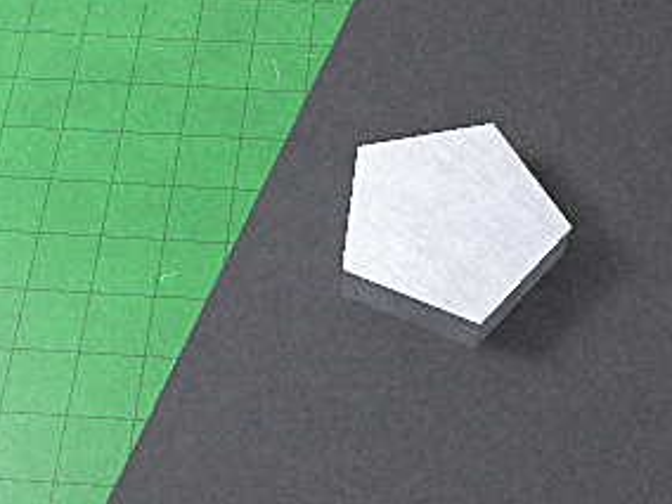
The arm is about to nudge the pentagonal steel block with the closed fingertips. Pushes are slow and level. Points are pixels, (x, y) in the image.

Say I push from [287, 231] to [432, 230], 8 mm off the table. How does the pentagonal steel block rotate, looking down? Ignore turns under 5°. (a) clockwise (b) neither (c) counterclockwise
b
